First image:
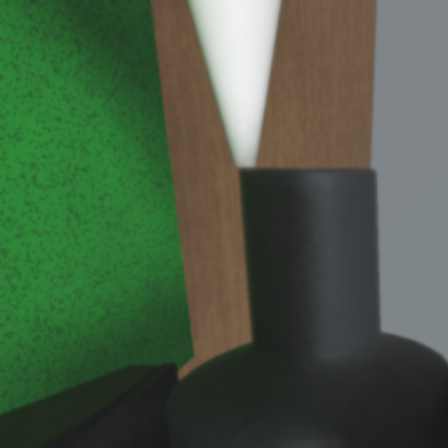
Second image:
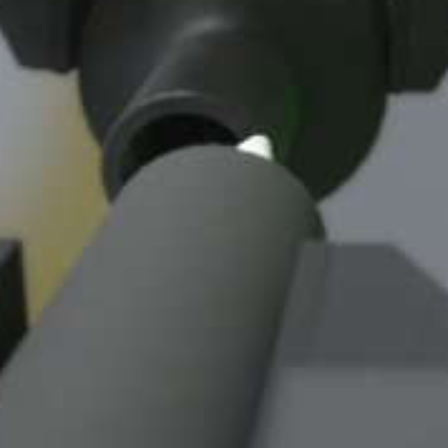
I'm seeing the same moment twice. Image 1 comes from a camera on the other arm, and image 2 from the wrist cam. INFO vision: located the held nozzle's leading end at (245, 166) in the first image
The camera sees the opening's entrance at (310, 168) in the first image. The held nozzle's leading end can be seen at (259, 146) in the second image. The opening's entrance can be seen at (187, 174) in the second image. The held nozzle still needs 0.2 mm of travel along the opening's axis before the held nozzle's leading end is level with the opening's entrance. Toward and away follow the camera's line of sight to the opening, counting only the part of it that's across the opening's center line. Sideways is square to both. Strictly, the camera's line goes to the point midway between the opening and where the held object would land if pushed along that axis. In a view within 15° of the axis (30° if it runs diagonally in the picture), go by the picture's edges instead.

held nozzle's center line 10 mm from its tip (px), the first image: (239, 78)
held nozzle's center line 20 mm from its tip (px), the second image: (222, 235)
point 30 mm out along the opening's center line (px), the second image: (104, 333)
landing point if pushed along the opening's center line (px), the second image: (259, 145)
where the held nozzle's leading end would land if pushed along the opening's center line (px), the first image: (245, 167)

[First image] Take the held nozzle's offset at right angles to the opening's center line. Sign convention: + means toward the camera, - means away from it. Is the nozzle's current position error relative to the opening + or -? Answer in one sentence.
The error is +.

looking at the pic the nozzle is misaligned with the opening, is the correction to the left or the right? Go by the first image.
to the right

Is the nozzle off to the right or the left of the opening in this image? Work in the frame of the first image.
The left
